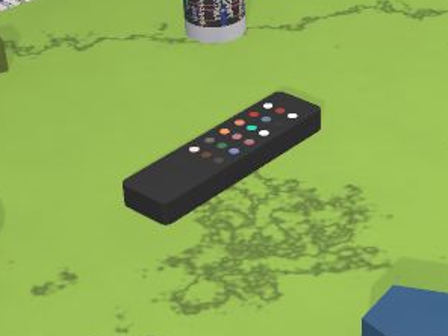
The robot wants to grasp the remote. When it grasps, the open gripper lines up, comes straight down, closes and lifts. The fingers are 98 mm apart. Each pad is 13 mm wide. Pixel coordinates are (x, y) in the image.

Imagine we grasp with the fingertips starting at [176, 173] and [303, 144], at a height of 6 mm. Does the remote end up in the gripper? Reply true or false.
false
